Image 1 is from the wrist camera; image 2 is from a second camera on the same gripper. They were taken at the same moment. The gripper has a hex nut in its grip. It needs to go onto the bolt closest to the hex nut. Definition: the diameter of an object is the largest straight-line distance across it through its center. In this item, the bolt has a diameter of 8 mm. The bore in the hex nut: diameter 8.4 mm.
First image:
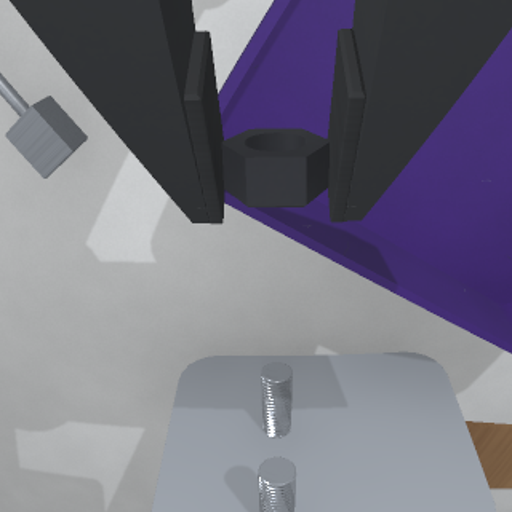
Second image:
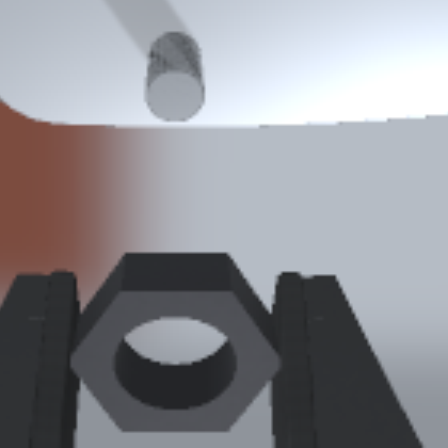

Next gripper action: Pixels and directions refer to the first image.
It's lined up and straight, so push it straight on.
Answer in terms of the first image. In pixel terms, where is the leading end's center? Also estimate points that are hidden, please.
(276, 188)
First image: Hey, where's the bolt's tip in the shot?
(277, 470)
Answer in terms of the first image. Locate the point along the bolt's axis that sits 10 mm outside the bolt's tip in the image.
(277, 440)
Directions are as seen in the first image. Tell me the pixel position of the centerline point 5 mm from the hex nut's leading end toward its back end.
(275, 154)
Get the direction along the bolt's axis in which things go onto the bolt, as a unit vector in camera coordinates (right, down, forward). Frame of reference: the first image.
[0.01, 0.92, 0.39]
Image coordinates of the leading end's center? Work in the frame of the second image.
(175, 321)
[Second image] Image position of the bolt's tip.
(175, 96)
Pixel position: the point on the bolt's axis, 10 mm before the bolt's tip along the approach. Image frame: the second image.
(175, 119)
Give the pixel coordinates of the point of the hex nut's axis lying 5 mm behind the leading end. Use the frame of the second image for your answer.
(175, 352)
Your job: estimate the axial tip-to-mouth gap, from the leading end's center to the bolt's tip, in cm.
6.21 cm
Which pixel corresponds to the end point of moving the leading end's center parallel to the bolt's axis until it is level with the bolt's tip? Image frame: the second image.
(175, 96)
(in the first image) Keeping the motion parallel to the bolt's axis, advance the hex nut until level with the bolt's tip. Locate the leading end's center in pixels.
(277, 470)
